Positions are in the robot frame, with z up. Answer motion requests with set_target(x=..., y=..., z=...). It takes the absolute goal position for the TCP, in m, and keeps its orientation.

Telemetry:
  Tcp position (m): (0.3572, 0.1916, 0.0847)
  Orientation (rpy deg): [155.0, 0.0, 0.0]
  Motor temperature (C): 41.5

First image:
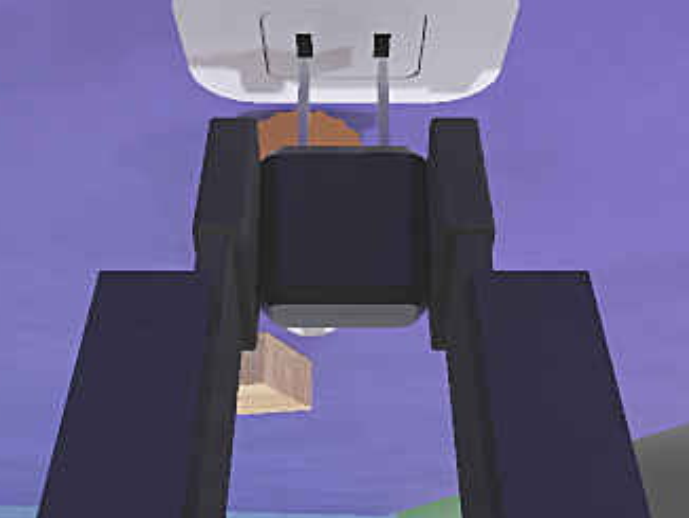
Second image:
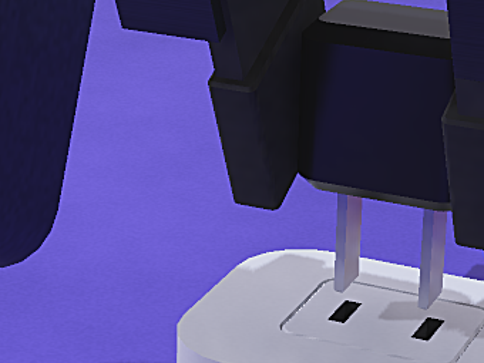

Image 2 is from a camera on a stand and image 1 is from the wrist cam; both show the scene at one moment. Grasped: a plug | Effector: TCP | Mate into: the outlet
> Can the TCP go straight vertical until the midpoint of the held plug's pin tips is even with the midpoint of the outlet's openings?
set_target(x=0.3572, y=0.1916, z=0.0805)
